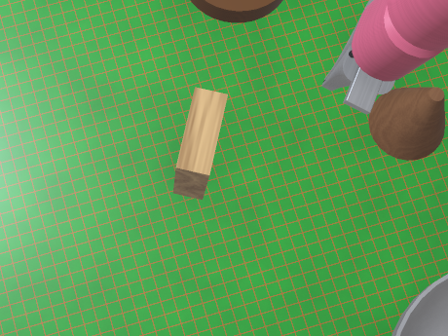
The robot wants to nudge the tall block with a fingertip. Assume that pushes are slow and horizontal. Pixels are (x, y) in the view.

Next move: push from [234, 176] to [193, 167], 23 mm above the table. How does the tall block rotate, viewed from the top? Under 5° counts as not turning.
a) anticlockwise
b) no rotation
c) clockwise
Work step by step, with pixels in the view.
In the view, it goes mostly left.
The center of mass is at [199, 146]. Projected to the push's height, it's at [197, 153].
The push's line passes below the center of mass.
Pushing left, below the center of mass, turns it clockwise.
Answer: c
